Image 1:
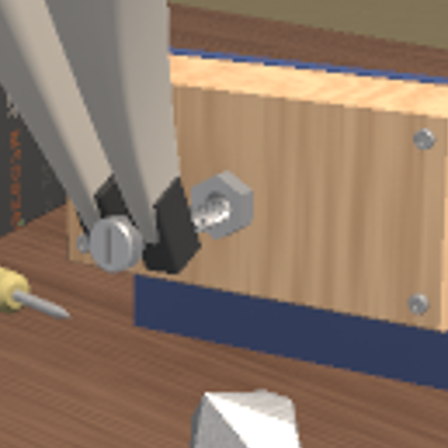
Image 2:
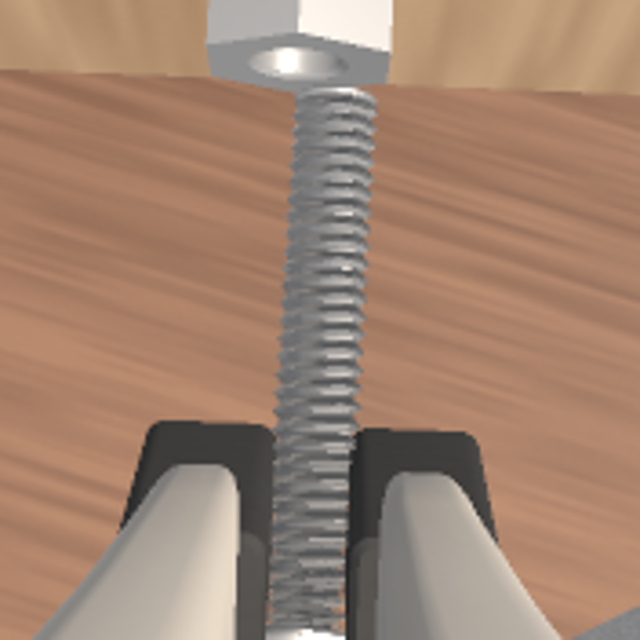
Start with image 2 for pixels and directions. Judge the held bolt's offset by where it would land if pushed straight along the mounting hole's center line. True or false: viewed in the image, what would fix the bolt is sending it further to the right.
False
